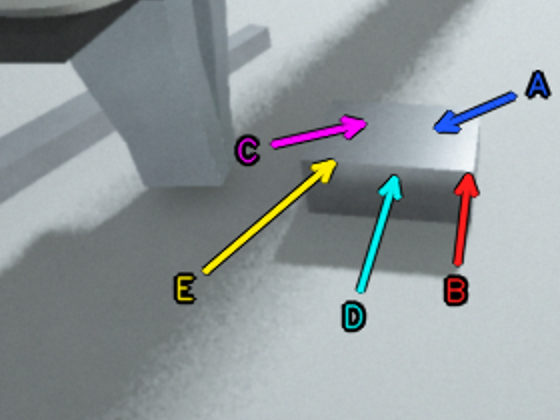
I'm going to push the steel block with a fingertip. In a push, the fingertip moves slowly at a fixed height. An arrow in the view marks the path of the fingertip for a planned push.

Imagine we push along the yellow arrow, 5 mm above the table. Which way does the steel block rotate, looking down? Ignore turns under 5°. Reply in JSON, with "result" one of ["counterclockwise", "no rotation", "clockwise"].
{"result": "clockwise"}
